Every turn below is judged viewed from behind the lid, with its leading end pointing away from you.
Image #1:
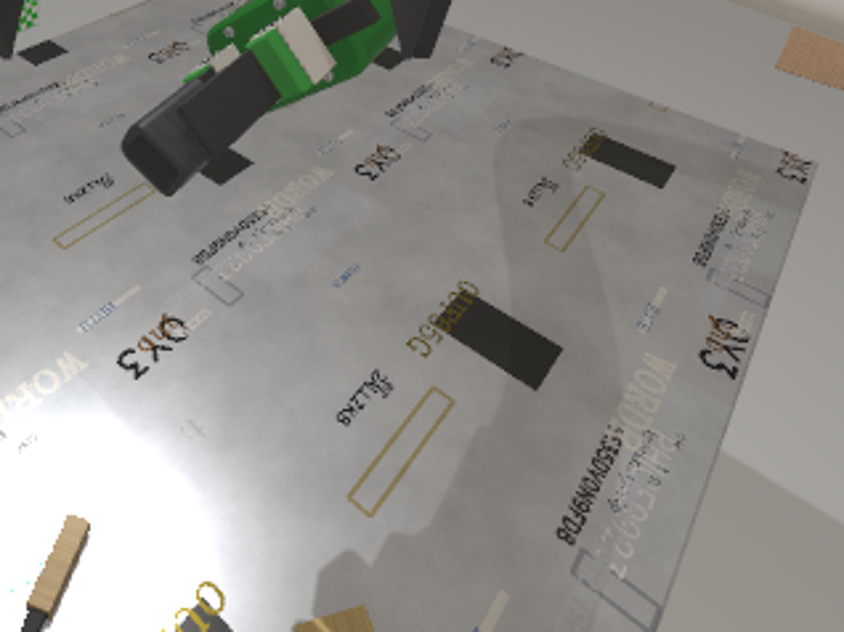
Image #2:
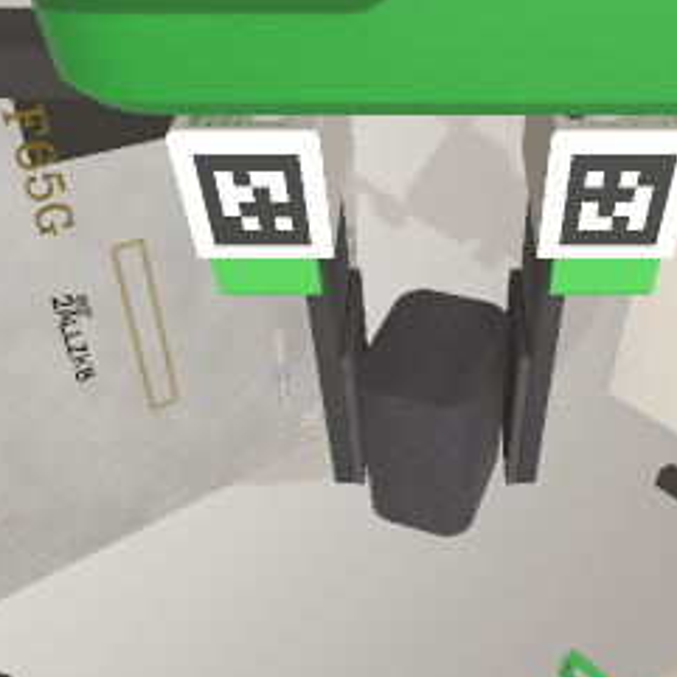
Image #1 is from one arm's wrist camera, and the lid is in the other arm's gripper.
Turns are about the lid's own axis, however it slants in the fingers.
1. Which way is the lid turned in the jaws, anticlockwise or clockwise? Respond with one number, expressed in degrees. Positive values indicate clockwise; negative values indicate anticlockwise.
19.4
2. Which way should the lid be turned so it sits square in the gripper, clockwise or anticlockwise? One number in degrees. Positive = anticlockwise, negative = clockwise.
19.4
